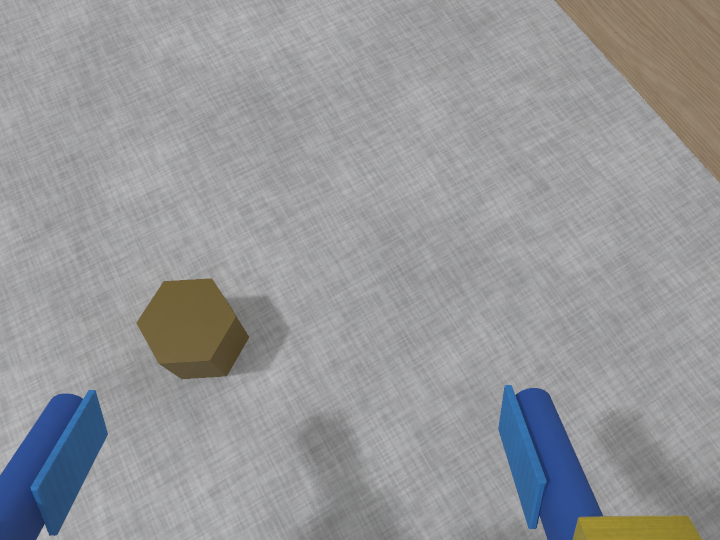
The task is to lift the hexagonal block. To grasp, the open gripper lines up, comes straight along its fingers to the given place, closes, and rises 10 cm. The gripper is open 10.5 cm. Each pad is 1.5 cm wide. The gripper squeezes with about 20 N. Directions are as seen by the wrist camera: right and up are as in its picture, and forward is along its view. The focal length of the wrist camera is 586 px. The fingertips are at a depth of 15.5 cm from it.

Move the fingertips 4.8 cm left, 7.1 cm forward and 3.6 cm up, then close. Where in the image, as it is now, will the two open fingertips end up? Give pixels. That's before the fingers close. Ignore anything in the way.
(58, 272) and (331, 269)

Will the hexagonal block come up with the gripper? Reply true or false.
false

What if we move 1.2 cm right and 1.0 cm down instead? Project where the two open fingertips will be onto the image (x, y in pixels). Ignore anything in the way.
(147, 451) and (545, 446)

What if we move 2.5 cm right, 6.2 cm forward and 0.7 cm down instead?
(244, 389) and (528, 386)

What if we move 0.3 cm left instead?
(90, 411) and (488, 406)

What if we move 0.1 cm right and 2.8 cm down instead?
(105, 517) and (503, 512)

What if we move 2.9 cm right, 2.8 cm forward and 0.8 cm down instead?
(237, 415) and (573, 411)

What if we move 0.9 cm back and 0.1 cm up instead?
(87, 416) and (509, 411)

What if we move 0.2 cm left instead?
(93, 411) and (491, 406)
